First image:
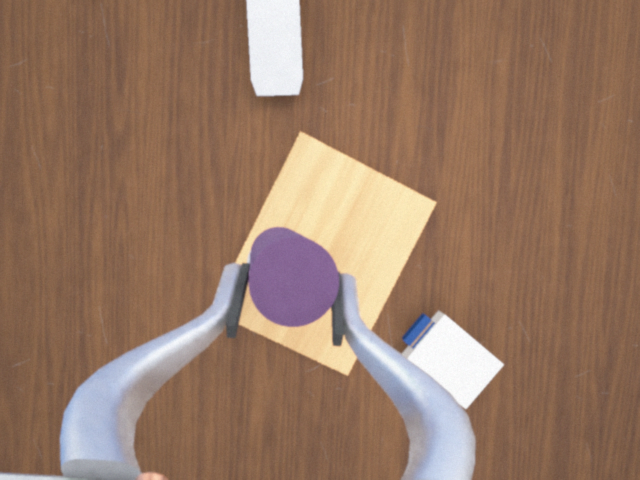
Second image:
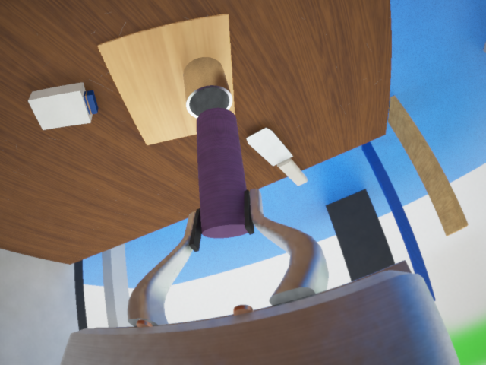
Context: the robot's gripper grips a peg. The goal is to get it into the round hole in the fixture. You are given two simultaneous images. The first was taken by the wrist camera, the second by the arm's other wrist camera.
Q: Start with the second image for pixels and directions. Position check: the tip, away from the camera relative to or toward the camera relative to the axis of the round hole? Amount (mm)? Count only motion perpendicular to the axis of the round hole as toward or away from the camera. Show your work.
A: Tip at x=216, y=121, round hole at x=209, y=103
Gap along the axis ≈ 11.3 mm
Pushed straight in, it lands at x=213, y=108
Its miss has a component of 6.1 px away from the camera
Scale that way ≈ 1.14 px/mm
Offset = 6.1 / 1.14 = 5.4 mm
So: 5.4 mm away
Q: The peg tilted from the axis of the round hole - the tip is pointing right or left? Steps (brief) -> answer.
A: Tip at x=216, y=121
50 mm back along its center line: x=223, y=198
If it were straight, that would be at x=232, y=195
The difference has a component of 9.8 px left
At about 2.0 px/mm, that's 9.8 / 2.0 = 4.9 mm
Its rear end leans asin(4.9 / 50) = 6° that way, so its tip points right
So: Right
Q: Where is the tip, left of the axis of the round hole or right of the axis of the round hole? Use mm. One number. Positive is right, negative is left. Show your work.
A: Tip at x=216, y=121, round hole at x=209, y=103
Gap along the axis ≈ 11.3 mm
Pushed straight in, it lands at x=213, y=108
Its miss has a component of 2.8 px right
Scale that way ≈ 1.61 px/mm
Offset = 2.8 / 1.61 = 1.7 mm
So: +1.7
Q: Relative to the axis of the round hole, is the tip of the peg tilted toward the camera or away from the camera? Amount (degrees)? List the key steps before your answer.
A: If it were straight, the peg would be seen about 47° from end-on
It's seen about 50° from end-on
Its rear end leans 50 - 47 = 3° away from the camera, so its tip points toward the camera
So: 3° toward
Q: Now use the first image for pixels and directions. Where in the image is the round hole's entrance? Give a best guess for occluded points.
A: x=278, y=264
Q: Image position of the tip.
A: x=278, y=254
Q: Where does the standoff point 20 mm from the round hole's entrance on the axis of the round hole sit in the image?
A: x=276, y=270
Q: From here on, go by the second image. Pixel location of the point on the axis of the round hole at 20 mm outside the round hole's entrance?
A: x=214, y=126
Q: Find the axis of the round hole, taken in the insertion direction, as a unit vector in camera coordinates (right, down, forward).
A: [-0.22, -0.86, 0.46]
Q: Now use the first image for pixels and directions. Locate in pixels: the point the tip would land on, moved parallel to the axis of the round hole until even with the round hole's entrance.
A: x=279, y=252
